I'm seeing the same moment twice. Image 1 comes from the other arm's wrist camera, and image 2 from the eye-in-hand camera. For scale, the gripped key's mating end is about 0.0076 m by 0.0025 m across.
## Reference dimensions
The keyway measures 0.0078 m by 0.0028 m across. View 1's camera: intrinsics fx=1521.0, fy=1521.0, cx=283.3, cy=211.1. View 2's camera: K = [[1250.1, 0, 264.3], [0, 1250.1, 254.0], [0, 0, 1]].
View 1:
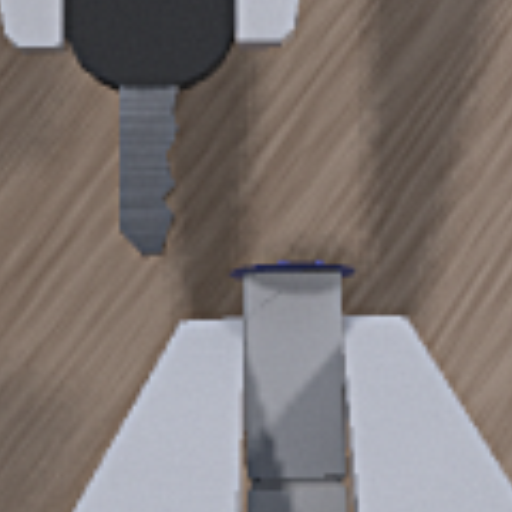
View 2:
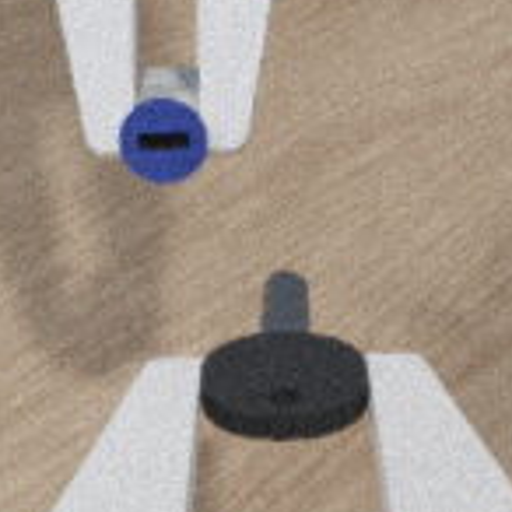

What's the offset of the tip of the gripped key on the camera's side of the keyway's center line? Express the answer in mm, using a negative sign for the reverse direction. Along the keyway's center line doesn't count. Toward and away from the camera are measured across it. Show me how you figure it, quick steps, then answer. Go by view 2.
View 2: tip at (281,278), keyway at (163,141)
View 1: tip at (151,255), keyway at (292,273)
Let g be the gap along the axis, d the offset away from view 2's camera, and s the offset to the right in view 2
s ≈ 19.4 mm
In view 2 it looks 16.0 mm out along the axis: 0.34 g + 0.93 d - 0.14 s = 16.0
In view 1 it looks 2.6 mm out along the axis: 0.99 g - 0.15 d - 0.02 s = 2.6
Solving: g = 5.7 mm, d = 18.0 mm
Answer: -18.0

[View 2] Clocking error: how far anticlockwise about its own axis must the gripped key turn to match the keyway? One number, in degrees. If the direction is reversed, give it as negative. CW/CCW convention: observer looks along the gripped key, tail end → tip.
1

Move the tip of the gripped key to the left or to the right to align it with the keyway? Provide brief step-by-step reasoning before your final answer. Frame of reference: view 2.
Tip at (281,278), keyway at (163,141)
Gap along the axis ≈ 5.7 mm
Pushed straight in, it lands at (281,262)
Its miss has a component of 127.5 px to the right
Scale that way ≈ 6.58 px/mm
Offset = 127.5 / 6.58 = 19.4 mm
Answer: Left
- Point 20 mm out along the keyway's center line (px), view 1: (287,92)
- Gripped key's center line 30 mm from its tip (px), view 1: (150,17)
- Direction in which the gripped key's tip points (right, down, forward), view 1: [0.02, 0.98, -0.19]
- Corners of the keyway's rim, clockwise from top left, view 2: (136,133), (189,131), (190,149), (138,151)
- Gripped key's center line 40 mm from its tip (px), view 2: (285,419)
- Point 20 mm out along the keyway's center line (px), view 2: (152,190)
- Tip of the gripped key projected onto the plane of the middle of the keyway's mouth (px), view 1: (152,302)
